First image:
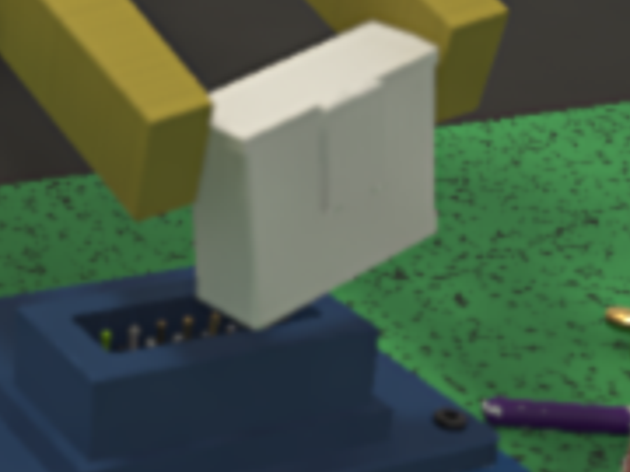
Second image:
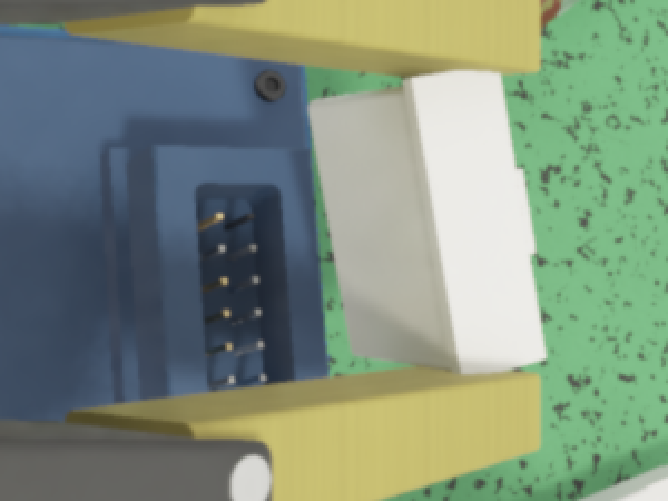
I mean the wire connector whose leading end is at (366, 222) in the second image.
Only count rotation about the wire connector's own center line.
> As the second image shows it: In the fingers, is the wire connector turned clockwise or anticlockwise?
Anticlockwise

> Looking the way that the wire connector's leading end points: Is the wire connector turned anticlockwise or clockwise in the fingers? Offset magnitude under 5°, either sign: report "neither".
Anticlockwise

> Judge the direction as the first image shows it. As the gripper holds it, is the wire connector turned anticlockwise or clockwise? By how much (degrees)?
11° anticlockwise

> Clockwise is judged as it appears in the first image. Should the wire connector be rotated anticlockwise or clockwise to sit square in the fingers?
Clockwise
